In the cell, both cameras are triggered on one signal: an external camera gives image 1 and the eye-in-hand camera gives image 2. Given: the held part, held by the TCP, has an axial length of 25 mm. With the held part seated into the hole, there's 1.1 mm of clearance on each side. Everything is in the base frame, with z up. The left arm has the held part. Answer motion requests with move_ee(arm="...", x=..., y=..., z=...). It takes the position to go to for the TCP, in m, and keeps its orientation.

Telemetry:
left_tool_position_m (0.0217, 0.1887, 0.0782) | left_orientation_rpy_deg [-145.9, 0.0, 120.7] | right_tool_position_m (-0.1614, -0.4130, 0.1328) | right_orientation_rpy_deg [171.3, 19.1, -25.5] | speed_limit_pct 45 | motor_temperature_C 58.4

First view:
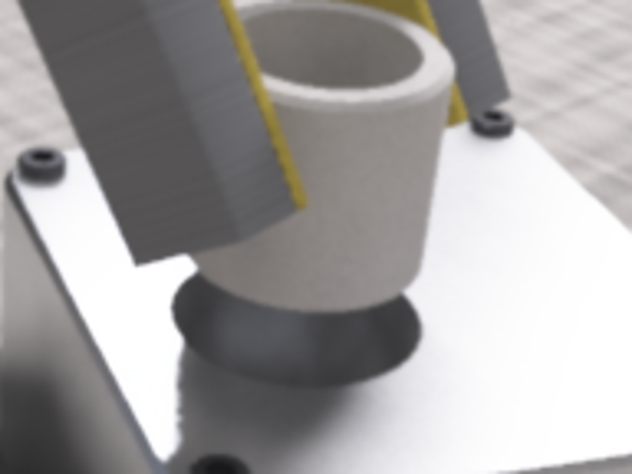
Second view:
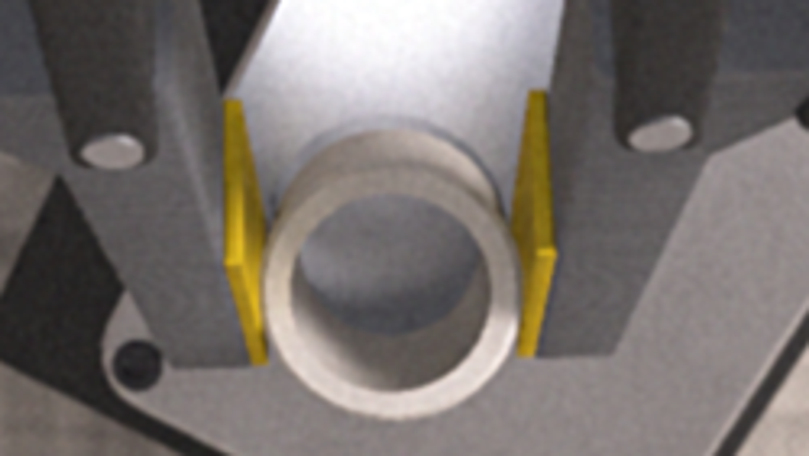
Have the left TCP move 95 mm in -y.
move_ee(arm="left", x=0.0217, y=0.0937, z=0.0782)

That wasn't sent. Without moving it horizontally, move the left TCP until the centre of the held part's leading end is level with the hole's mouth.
move_ee(arm="left", x=0.0217, y=0.1887, z=0.0693)
